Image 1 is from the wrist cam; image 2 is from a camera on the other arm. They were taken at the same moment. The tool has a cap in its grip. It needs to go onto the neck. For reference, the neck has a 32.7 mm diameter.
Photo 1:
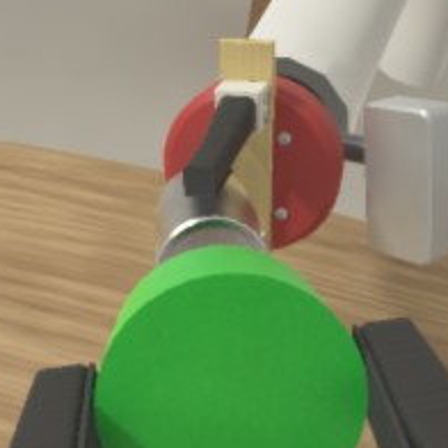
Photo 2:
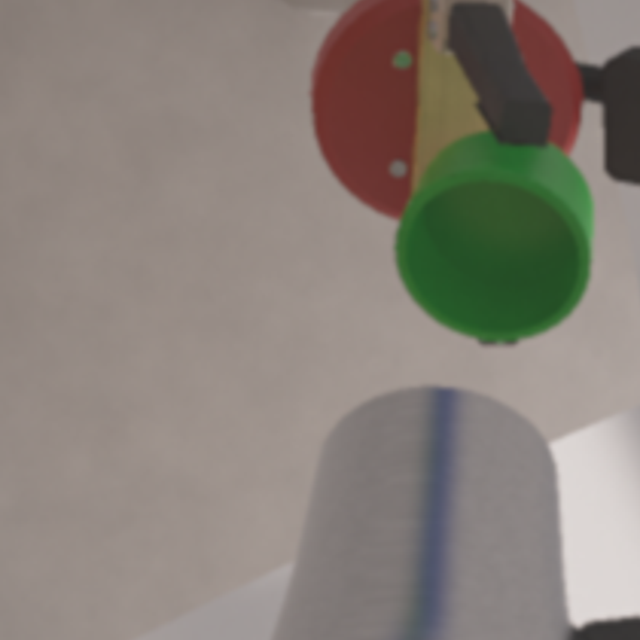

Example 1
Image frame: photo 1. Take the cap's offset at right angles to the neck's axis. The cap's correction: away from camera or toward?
Away from the camera.

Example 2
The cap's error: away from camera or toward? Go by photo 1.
Toward the camera.

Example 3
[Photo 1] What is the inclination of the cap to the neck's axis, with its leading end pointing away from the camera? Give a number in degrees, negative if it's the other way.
7

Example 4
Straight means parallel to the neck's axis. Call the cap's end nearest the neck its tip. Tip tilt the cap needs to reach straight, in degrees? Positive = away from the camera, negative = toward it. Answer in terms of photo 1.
-7°
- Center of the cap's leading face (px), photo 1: [223, 355]
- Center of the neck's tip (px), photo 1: [214, 274]
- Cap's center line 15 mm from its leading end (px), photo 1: [228, 384]
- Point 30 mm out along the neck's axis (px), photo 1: [220, 313]
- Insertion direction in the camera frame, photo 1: [-0.02, -0.46, 0.89]
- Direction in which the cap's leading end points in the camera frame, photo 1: [0.00, -0.34, 0.94]
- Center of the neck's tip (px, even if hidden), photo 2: [437, 481]
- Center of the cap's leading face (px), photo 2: [491, 260]
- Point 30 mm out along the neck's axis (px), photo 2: [446, 359]
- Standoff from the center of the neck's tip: 68.9 mm
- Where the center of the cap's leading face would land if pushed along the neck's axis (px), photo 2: [492, 491]
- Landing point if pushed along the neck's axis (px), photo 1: [207, 248]
